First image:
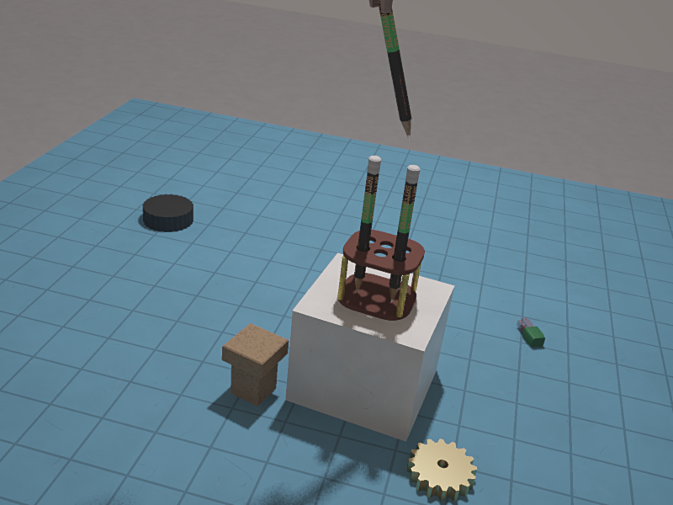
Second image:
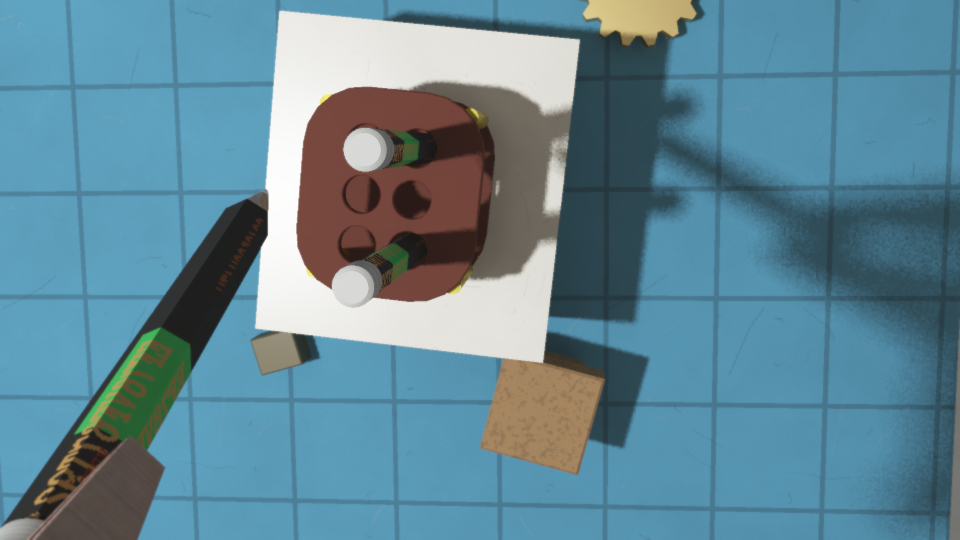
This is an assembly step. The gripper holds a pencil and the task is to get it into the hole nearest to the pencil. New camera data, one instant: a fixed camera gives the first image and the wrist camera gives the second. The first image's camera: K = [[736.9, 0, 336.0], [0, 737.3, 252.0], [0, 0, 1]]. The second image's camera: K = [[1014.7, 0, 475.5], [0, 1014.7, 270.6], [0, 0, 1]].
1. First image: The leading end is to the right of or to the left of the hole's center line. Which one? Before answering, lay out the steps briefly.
Leading end at (409, 140), hole at (386, 244)
Gap along the axis ≈ 85.6 mm
Pushed straight in, it lands at (393, 244)
Its miss has a component of 6.4 px right
Scale that way ≈ 1.32 px/mm
Offset = 6.4 / 1.32 = 4.8 mm
So: right
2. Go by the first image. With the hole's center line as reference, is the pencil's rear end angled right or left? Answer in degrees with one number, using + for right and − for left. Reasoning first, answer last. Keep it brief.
Leading end at (409, 140)
50 mm back along its center line: (396, 70)
If it were straight, that would be at (420, 70)
The difference has a component of 23.3 px left
At about 1.5 px/mm, that's 23.3 / 1.5 = 15.5 mm
Its rear end leans asin(15.5 / 50) = 18° that way, so its leading end points right
So: -18
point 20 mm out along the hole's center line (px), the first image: (390, 221)
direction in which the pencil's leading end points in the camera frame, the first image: [0.22, 0.85, 0.48]
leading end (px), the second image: (266, 191)
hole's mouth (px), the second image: (361, 194)
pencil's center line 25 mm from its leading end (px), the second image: (234, 242)
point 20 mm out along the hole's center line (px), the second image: (346, 198)
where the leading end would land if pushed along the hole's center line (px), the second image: (356, 177)
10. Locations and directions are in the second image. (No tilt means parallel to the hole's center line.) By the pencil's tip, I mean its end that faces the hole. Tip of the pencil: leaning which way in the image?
Left
